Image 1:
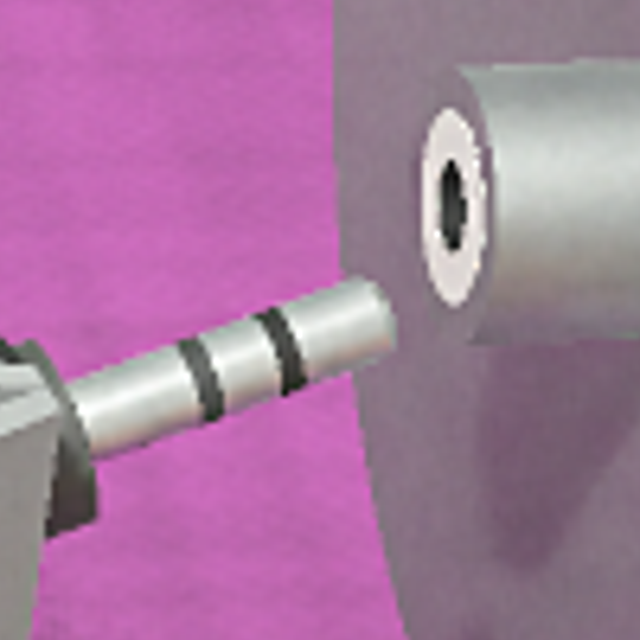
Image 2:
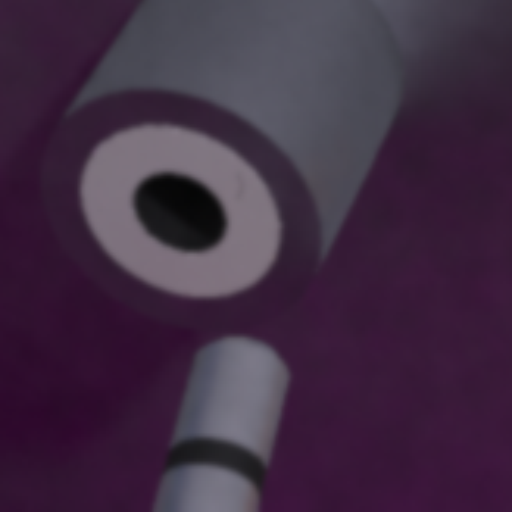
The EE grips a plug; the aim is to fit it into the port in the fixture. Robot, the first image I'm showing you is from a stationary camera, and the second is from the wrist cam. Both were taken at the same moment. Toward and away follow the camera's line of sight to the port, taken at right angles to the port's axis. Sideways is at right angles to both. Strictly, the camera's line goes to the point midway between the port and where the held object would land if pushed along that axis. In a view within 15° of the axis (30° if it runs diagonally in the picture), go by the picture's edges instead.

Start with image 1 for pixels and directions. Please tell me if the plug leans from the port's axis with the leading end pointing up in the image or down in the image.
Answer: Up
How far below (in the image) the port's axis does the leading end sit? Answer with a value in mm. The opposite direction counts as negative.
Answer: 4.2
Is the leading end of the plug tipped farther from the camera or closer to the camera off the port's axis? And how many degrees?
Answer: Closer, 1.4 degrees
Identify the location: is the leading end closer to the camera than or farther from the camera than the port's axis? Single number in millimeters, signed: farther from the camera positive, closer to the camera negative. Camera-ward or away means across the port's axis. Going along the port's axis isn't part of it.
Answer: -2.3
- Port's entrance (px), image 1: (452, 207)
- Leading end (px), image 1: (383, 313)
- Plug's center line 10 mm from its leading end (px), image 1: (154, 396)
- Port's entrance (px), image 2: (180, 212)
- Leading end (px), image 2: (244, 355)
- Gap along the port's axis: 3.8 mm
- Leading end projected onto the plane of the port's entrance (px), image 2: (280, 284)
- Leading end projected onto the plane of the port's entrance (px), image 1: (473, 309)
